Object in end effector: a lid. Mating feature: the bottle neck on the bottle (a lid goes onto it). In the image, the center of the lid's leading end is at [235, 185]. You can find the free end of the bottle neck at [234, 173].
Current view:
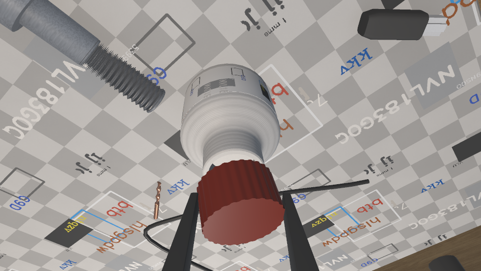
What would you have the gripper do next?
Tilt the lid's rear end 7 degrees left and 6 degrees to the near side, pivoting on its leading end. Shift the lid 2.4 mm to the far side. Then guide it straight on.
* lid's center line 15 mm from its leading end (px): [241, 209]
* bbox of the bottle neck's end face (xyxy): [203, 150, 264, 193]
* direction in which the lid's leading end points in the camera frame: [-0.21, -0.68, 0.71]
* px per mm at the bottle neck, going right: 1.8
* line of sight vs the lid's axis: 54 degrees
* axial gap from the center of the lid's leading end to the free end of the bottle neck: 11.4 mm
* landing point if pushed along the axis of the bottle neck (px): [233, 170]
